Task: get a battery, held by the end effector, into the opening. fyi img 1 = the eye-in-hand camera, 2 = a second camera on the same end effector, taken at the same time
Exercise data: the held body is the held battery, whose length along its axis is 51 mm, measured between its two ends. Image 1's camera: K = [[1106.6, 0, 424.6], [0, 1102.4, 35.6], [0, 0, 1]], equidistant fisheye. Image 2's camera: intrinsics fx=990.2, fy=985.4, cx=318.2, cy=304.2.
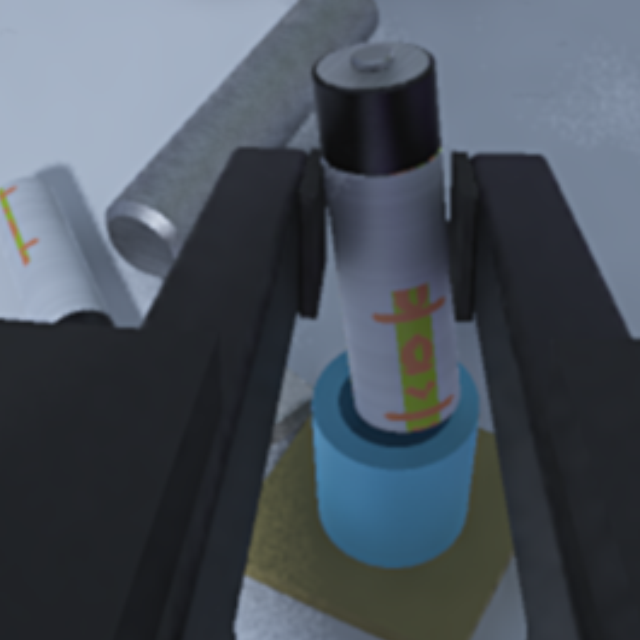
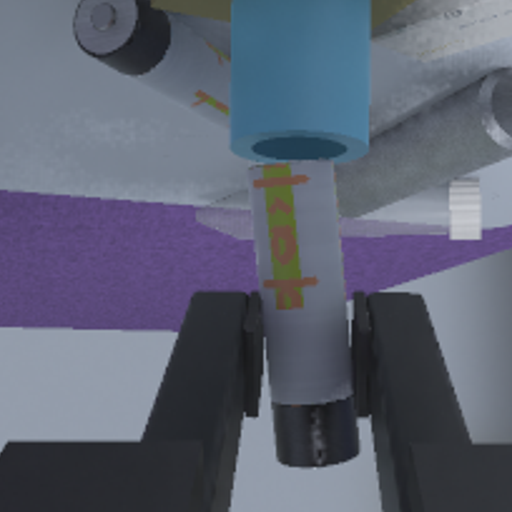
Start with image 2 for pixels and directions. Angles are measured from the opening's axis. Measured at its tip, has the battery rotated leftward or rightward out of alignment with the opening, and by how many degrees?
Leftward, 6°
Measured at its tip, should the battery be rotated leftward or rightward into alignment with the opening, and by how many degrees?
Rightward, 6°
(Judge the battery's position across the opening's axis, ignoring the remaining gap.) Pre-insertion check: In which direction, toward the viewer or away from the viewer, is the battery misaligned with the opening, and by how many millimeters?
Toward the viewer, 1.5 mm
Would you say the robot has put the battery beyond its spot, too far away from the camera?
No
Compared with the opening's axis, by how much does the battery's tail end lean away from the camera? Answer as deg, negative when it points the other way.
12
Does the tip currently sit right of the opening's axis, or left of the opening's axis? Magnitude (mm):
1.6 mm left
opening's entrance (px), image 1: (395, 401)
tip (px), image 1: (407, 398)
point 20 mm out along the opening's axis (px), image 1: (398, 307)
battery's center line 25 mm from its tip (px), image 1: (391, 247)
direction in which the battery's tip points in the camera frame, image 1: [0.07, 0.92, 0.38]
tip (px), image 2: (289, 162)
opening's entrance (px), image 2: (299, 149)
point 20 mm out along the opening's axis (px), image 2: (298, 268)
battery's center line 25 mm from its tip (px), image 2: (304, 312)
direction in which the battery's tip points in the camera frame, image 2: [-0.10, -0.99, -0.11]
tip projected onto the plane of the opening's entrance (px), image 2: (290, 147)
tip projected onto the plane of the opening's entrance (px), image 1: (407, 409)
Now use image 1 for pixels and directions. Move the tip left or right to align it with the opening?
left
